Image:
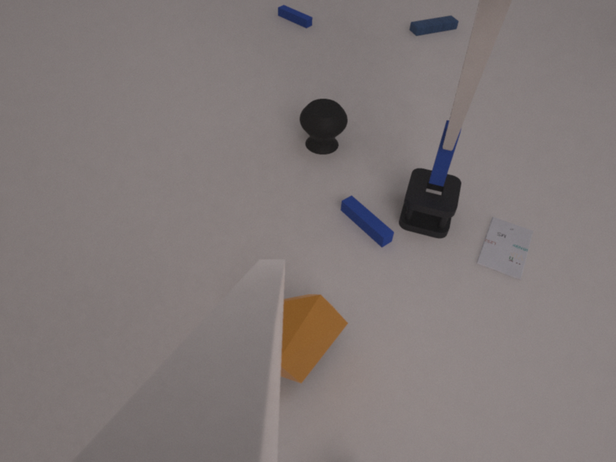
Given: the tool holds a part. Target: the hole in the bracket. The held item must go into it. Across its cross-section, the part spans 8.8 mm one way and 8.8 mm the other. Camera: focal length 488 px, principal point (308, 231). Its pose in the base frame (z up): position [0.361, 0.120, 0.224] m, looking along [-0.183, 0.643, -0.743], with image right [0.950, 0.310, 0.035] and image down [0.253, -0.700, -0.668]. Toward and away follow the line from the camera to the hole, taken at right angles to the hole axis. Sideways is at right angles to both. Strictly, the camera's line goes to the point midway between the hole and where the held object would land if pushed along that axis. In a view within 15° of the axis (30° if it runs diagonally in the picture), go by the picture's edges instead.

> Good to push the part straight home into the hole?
Yes. It's lined up and straight, so push it straight in.
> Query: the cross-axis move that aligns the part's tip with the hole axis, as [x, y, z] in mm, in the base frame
[0.3, 0.3, 0.0]
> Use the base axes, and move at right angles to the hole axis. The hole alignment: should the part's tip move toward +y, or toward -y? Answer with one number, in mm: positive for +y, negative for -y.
0.3
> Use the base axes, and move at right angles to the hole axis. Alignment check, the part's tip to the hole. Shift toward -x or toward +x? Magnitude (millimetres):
0.3 mm +x
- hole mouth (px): (434, 189)
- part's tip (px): (436, 180)
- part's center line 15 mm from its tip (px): (442, 161)
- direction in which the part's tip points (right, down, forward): [-0.03, 0.68, 0.74]
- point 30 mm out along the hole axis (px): (446, 151)
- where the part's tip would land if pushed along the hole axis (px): (434, 189)
